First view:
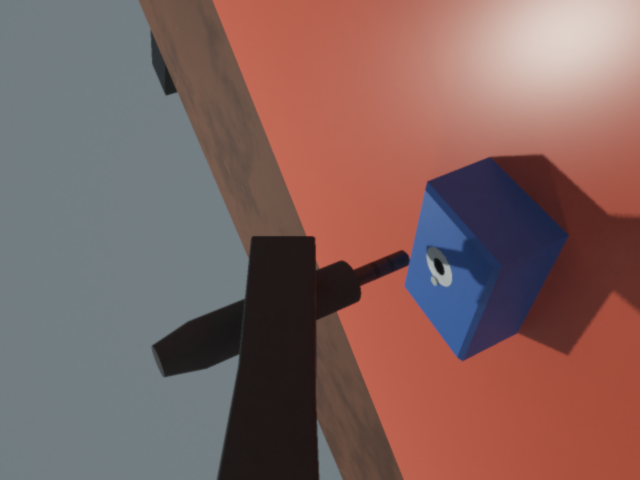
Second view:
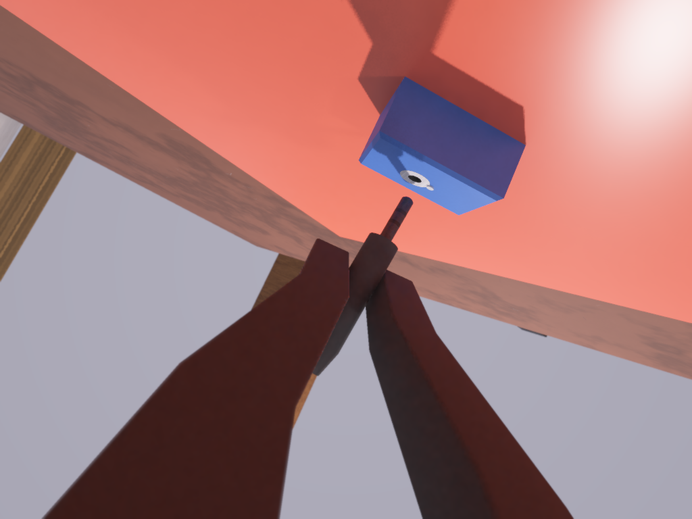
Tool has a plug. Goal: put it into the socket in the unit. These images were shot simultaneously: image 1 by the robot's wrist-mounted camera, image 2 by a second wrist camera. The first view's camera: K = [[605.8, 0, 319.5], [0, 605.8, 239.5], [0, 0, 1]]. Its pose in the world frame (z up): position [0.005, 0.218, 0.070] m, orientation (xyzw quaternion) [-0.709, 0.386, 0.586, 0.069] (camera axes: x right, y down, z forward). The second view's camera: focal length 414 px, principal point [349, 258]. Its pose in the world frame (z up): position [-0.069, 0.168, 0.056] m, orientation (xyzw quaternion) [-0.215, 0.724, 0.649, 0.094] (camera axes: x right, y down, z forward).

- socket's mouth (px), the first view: [439, 266]
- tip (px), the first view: [405, 257]
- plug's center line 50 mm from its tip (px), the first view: [169, 356]
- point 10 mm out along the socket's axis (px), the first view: [395, 286]
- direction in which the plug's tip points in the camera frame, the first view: [0.85, -0.32, 0.42]
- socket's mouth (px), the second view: [414, 178]
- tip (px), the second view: [408, 199]
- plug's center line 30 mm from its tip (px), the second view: [353, 293]
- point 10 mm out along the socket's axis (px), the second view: [399, 213]
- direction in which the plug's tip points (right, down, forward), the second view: [0.50, -0.84, 0.21]
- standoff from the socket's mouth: 3.5 mm
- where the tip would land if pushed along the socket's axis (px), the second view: [413, 187]
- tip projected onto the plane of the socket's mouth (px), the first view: [420, 251]

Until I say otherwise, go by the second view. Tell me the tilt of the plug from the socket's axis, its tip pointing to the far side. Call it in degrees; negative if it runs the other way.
4

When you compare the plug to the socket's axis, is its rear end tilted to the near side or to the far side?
near side

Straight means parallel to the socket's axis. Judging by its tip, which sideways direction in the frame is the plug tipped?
Right

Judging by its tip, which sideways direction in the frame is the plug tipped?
Right

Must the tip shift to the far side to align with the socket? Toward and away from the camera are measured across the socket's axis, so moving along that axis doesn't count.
no
